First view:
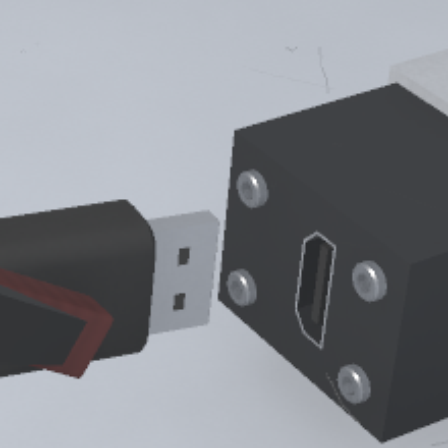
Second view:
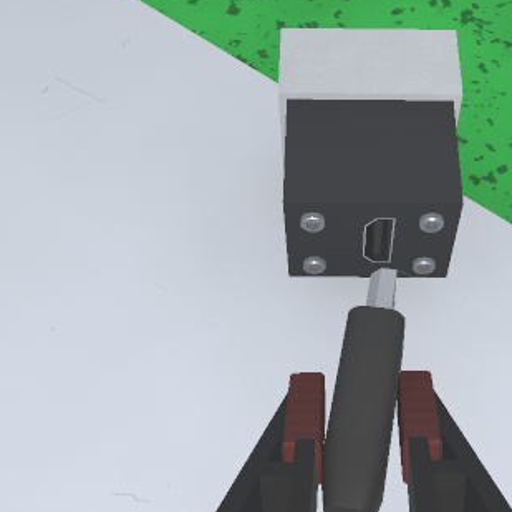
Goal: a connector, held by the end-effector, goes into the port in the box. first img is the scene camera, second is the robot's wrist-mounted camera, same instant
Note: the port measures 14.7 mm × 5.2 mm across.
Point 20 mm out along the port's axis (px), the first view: (178, 332)
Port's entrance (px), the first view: (314, 286)
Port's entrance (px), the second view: (378, 241)
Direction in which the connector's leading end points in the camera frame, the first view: [0.95, -0.15, 0.28]
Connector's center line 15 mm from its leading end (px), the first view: (87, 283)
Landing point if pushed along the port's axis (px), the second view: (380, 214)

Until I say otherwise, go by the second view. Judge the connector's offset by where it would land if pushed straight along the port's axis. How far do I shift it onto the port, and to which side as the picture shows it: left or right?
0.7 mm to the left

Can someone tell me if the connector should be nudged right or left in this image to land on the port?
It should be nudged left.
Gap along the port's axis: 16.8 mm

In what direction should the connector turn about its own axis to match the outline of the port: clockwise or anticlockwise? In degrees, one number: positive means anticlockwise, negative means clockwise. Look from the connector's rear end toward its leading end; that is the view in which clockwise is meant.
-2
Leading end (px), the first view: (206, 263)

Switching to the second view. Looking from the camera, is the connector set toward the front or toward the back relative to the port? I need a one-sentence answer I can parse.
It is set toward the front.
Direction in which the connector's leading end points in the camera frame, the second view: [0.15, -0.83, 0.53]

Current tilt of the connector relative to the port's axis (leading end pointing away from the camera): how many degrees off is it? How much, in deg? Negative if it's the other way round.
+3

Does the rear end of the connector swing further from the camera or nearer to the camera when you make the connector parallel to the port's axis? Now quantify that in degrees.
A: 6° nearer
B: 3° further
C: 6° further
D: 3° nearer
B
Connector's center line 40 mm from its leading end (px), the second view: (349, 502)
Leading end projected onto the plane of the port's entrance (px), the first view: (322, 226)
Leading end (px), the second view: (383, 289)
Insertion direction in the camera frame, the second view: [-0.01, -0.87, 0.50]
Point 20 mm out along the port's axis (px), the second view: (380, 329)
